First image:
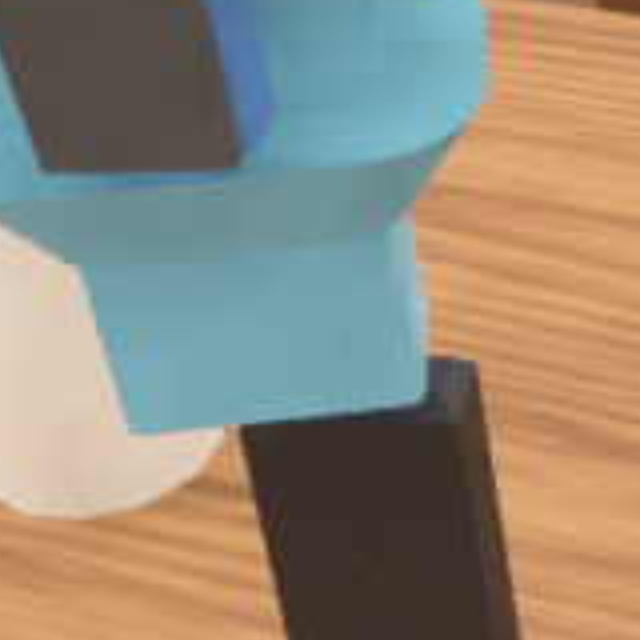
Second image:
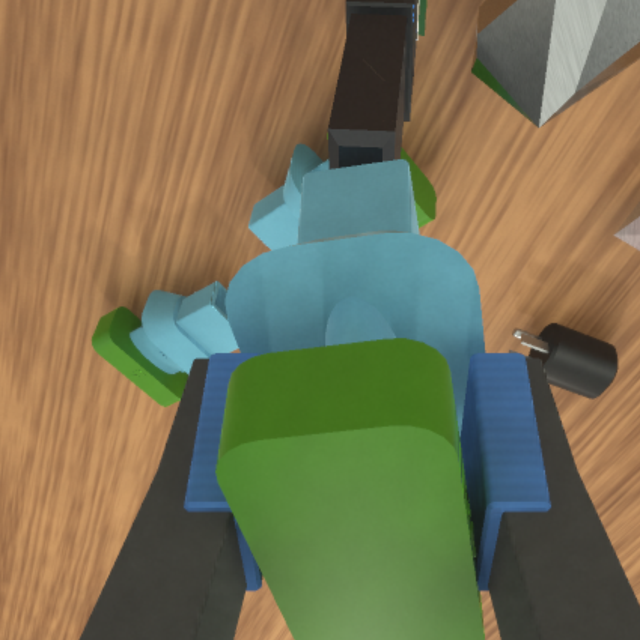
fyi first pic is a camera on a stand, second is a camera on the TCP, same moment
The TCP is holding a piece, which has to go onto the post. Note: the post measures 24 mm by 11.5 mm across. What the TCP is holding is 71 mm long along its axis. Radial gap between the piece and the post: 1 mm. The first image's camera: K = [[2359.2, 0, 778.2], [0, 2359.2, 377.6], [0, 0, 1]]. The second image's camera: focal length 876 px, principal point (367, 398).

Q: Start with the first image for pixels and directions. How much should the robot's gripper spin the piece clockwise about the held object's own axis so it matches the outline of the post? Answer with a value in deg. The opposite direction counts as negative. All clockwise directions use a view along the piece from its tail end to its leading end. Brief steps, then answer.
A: Across its leading end, its midline runs from (137, 385) to (426, 351)
Matched to the post, that would run from (141, 370) to (424, 366)
So it's rolled about 9° anticlockwise
Final answer: 9
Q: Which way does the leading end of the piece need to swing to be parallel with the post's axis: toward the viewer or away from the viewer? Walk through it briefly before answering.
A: Leading end at (282, 368)
20 mm back along its center line: (243, 214)
If it were straight, that would be at (247, 206)
The difference has a component of 6.7 px toward the viewer
At about 4.71 px/mm, that's 6.7 / 4.71 = 1.4 mm
Its tail end leans asin(1.4 / 20) = 4° that way, so its leading end points away from the viewer
Final answer: Toward
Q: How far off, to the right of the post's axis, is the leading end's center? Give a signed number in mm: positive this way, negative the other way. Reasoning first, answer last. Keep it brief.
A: Leading end at (282, 368), post at (355, 376)
Gap along the axis ≈ 2.3 mm
Pushed straight on, it lands at (286, 386)
Its miss has a component of 69.6 px to the left
Scale that way ≈ 9.46 px/mm
Offset = 69.6 / 9.46 = 7.4 mm
Final answer: -7.4
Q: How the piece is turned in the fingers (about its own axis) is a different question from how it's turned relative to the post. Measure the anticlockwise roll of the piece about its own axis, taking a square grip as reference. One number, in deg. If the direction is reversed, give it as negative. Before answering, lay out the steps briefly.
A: Across its leading end, its midline runs from (137, 385) to (426, 351)
Square in the fingers, that would run from (141, 370) to (424, 366)
So it's rolled about 9° anticlockwise
Final answer: 9
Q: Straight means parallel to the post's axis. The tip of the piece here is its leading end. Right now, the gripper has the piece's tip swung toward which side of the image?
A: Right
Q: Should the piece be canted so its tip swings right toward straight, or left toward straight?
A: Left
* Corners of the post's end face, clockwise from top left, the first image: (273, 358), (452, 356), (439, 395), (255, 397)
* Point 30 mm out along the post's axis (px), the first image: (306, 130)
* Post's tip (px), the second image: (360, 196)
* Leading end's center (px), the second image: (369, 237)
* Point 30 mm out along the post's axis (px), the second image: (345, 307)
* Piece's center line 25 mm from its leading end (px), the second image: (369, 331)
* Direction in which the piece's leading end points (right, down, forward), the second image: [0.00, -0.74, 0.68]
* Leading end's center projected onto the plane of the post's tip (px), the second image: (370, 229)
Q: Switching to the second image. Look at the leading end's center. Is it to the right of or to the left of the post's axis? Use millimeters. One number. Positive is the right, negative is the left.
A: 2.4
